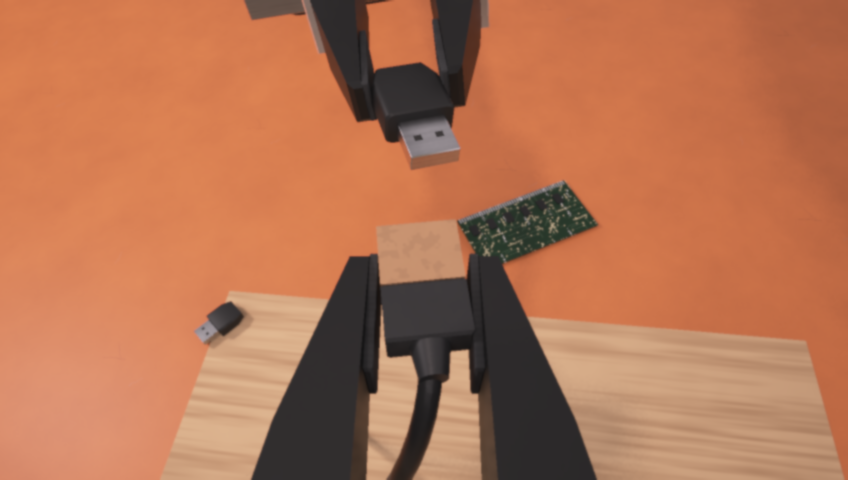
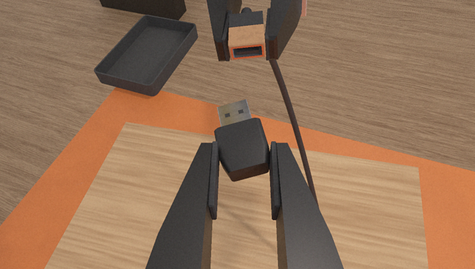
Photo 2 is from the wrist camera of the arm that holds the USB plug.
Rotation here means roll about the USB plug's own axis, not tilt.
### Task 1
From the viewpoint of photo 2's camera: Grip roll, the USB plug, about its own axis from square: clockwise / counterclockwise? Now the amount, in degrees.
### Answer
counterclockwise, 10°
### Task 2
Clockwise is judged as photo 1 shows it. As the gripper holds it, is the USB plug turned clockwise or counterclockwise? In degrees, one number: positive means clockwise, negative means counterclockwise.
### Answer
10
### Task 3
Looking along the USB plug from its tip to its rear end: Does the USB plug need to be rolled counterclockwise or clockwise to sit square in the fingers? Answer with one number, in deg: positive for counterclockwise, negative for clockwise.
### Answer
10
